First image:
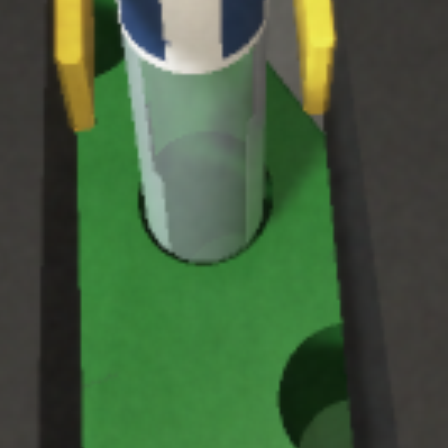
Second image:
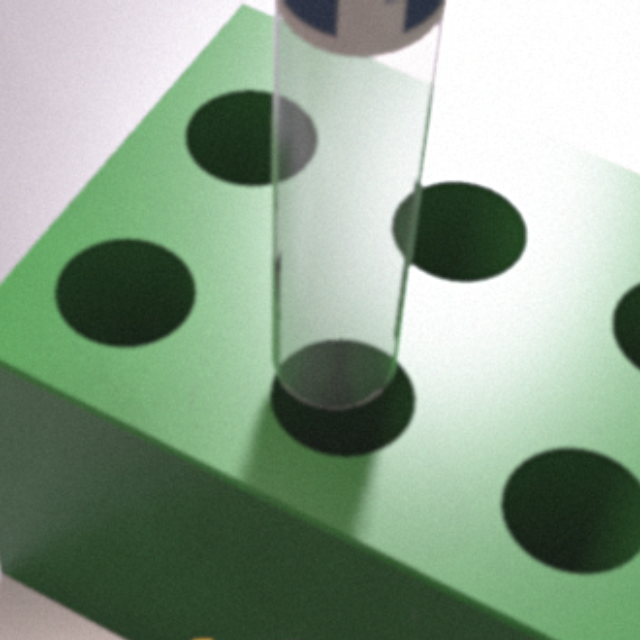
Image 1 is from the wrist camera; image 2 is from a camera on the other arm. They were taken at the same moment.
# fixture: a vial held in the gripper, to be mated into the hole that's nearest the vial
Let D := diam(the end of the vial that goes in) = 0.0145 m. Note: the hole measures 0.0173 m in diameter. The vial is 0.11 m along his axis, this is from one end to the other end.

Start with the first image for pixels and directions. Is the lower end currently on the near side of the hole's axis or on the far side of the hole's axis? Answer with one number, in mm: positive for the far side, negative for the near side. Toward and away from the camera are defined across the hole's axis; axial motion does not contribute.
-2

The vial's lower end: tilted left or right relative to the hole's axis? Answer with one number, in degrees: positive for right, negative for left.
-5

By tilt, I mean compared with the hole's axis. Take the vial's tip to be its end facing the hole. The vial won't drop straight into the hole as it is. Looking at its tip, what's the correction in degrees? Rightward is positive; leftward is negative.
+5°

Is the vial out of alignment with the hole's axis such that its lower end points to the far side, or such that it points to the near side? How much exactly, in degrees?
near side, 3 degrees
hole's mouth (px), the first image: (205, 196)
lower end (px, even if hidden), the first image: (204, 206)
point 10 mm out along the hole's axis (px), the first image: (197, 172)
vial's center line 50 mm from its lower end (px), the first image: (194, 24)
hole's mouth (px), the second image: (343, 396)
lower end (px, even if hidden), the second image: (334, 358)
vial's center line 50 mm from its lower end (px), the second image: (358, 28)
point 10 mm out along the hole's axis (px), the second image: (350, 341)
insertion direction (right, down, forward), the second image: [-0.02, 0.45, 0.89]
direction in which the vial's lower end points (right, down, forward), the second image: [0.02, 0.36, 0.93]
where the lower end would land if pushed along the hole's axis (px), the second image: (331, 382)
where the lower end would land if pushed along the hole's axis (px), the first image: (208, 216)

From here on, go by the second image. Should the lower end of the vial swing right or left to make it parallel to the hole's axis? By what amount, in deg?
left, 1 degree
